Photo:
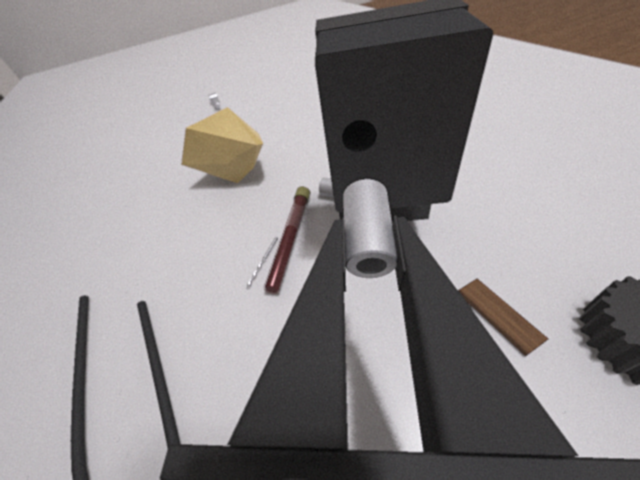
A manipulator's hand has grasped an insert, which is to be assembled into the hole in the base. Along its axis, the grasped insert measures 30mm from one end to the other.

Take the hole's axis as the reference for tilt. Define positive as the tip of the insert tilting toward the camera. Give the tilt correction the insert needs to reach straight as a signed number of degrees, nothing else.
-4.1
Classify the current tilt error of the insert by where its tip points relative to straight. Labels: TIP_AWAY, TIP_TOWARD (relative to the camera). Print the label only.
TIP_TOWARD
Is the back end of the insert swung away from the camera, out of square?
Yes
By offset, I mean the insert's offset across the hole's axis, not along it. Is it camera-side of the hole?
Yes.
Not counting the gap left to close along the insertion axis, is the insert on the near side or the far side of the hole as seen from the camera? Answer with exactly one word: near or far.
near
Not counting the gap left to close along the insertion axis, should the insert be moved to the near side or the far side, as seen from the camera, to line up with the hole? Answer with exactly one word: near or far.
far
